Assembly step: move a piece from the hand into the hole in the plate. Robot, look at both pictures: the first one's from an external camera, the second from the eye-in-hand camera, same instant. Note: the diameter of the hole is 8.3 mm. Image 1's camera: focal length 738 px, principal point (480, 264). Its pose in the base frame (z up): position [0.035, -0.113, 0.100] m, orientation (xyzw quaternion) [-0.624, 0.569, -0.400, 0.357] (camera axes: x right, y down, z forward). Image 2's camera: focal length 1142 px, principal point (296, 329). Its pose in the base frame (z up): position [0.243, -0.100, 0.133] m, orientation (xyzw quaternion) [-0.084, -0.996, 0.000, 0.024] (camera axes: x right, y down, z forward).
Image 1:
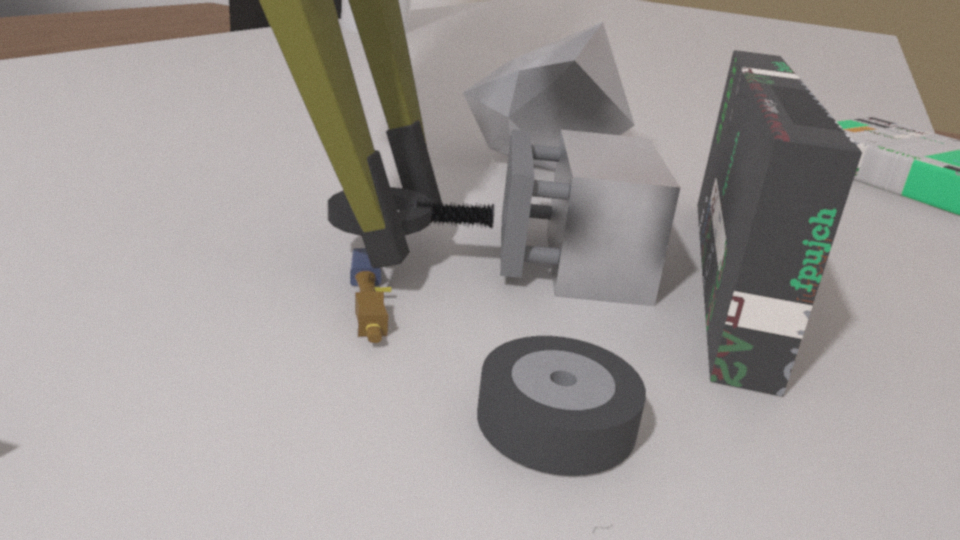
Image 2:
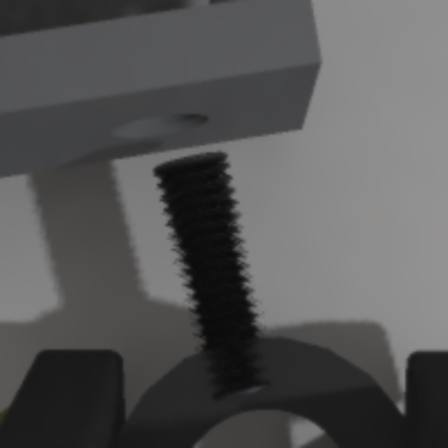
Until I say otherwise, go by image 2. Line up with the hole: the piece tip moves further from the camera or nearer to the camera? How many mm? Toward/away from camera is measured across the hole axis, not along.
nearer, 1.5 mm

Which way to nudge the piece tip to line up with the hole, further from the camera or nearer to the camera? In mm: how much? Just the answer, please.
nearer, 1.5 mm

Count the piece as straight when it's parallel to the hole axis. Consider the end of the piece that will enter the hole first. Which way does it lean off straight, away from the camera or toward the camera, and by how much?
Toward the camera, 2°

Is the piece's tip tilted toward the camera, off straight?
Yes.

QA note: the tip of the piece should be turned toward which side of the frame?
Right

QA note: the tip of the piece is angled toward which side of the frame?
Left

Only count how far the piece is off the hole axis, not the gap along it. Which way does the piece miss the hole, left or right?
right
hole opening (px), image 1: (505, 210)
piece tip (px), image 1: (493, 216)
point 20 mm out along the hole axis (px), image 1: (440, 203)
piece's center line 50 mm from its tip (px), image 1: (328, 207)
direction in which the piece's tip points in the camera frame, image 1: [1.00, 0.05, 0.05]
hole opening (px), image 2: (160, 126)
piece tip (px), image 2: (189, 160)
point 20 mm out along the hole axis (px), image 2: (194, 325)
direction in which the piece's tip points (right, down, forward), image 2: [-0.22, -0.97, -0.04]
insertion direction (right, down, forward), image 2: [-0.17, -0.99, 0.00]
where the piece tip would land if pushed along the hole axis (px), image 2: (183, 125)
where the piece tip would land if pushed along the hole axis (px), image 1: (505, 217)
